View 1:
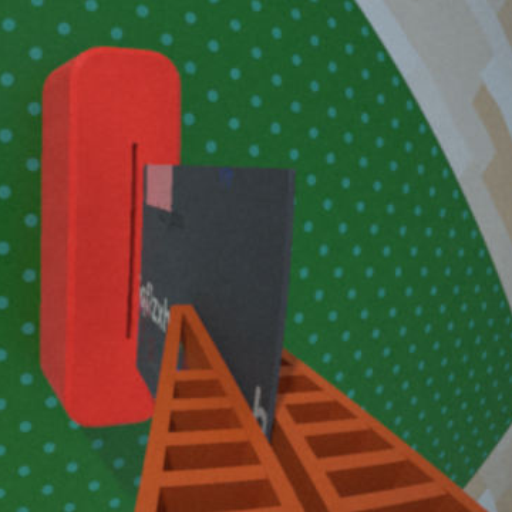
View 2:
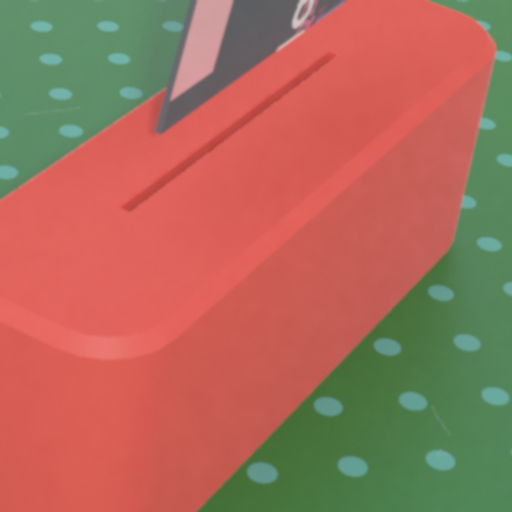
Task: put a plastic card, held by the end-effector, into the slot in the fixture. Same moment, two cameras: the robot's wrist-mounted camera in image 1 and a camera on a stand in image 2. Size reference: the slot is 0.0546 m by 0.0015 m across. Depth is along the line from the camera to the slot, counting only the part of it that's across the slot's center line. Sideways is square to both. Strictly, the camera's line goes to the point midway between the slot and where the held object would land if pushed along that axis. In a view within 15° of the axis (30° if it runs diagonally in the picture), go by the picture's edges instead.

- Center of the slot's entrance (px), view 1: (133, 243)
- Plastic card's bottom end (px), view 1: (142, 268)
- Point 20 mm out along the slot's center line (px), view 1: (161, 255)
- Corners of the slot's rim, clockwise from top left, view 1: (132, 146), (137, 146), (131, 336), (126, 336)
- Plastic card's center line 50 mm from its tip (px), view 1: (196, 316)
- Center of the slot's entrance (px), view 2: (238, 123)
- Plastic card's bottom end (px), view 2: (267, 55)
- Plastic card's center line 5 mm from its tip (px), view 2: (277, 24)
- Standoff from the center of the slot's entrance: 8.2 mm
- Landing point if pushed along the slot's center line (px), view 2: (260, 108)
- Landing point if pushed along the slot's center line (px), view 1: (131, 263)
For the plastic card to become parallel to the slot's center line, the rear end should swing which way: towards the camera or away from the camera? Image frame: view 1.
Away
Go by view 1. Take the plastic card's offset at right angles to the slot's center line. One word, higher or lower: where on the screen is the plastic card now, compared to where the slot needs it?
lower
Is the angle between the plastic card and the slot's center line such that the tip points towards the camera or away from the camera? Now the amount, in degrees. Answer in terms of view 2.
Away, 5°
